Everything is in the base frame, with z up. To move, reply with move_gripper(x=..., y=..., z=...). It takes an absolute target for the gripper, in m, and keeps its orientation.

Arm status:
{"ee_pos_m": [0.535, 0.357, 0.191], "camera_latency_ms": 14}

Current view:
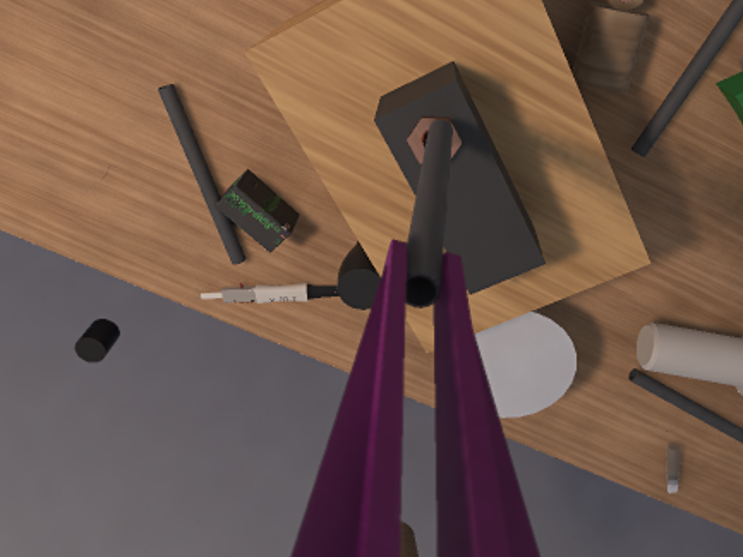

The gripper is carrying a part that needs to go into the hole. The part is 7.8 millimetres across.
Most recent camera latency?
14 ms
